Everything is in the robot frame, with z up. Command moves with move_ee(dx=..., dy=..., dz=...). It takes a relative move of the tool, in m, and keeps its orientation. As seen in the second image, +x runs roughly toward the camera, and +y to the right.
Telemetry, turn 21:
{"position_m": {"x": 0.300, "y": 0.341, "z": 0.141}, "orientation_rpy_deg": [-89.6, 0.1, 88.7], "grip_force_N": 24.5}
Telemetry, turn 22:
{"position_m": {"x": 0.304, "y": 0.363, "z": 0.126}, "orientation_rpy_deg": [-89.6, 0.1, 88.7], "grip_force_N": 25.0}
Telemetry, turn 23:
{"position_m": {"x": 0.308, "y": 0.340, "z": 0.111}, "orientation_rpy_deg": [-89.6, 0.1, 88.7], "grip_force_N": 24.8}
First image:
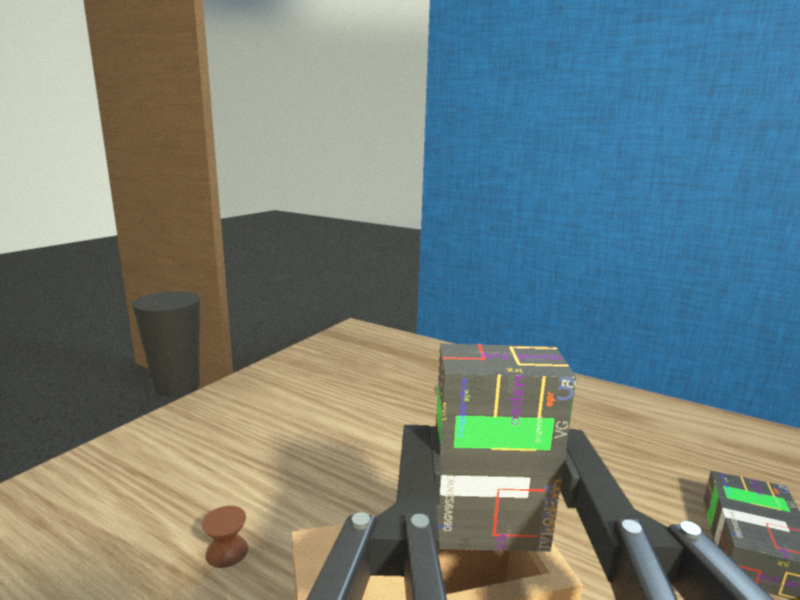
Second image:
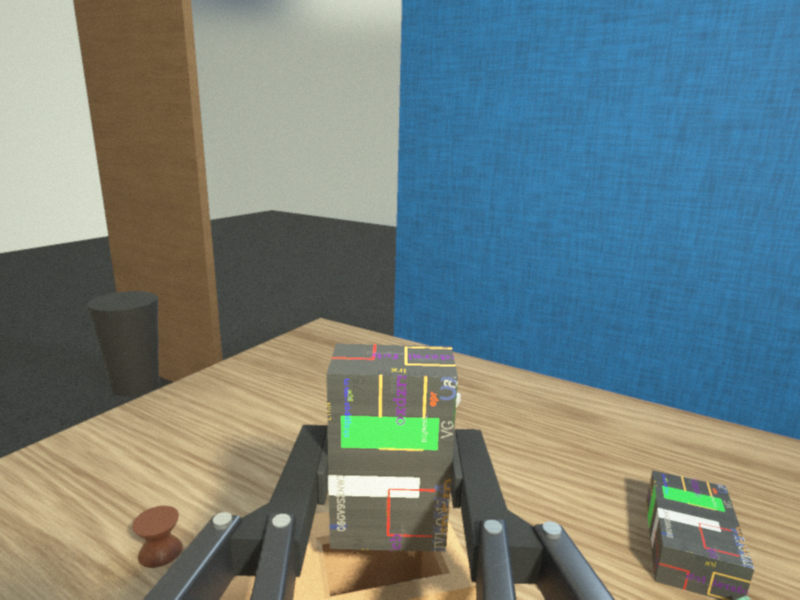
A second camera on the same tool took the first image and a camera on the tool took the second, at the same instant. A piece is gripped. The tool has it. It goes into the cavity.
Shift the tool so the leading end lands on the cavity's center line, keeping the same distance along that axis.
move_ee(dx=0.000, dy=-0.003, dz=0.000)
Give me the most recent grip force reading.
24.8 N
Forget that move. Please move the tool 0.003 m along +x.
move_ee(dx=0.003, dy=0.000, dz=0.000)
